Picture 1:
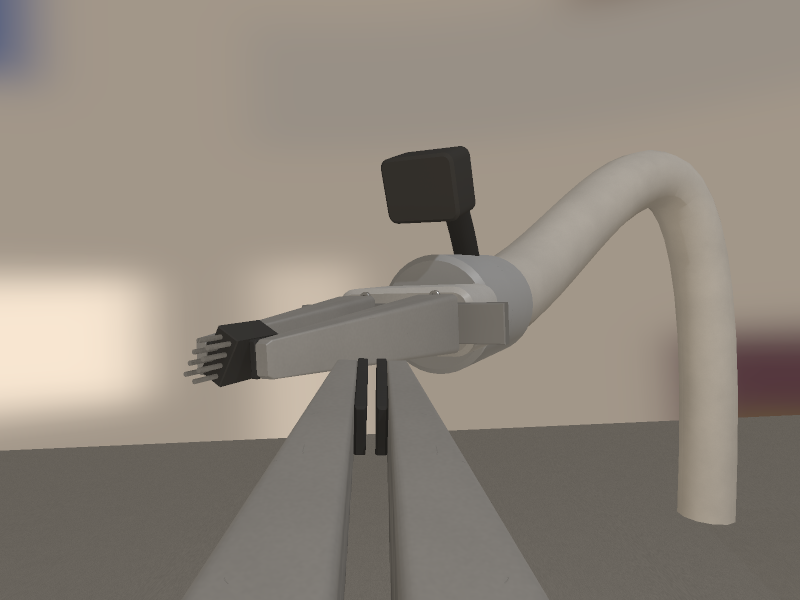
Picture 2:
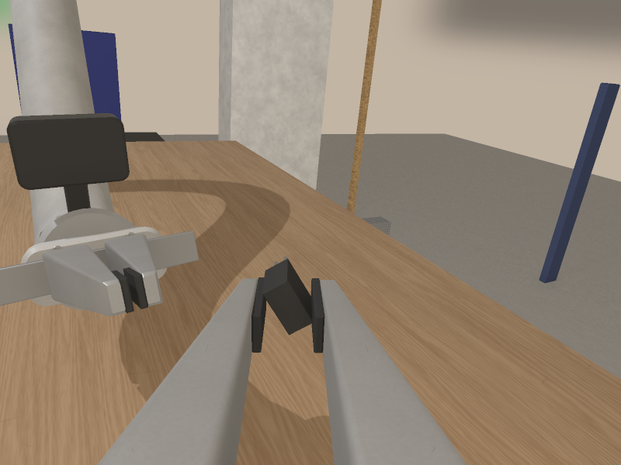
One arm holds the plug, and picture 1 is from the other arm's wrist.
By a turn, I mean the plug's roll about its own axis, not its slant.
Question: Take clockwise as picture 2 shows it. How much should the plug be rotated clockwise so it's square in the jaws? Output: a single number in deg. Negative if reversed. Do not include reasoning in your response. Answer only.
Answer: 31
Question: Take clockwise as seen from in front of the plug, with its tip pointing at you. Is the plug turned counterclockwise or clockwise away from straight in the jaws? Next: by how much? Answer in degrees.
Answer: Clockwise, 31°
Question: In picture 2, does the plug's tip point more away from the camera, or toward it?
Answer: Away
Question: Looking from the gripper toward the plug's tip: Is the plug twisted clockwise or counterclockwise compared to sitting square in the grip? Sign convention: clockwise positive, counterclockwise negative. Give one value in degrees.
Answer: -31
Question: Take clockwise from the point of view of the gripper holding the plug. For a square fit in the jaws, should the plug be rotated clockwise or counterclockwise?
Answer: Clockwise
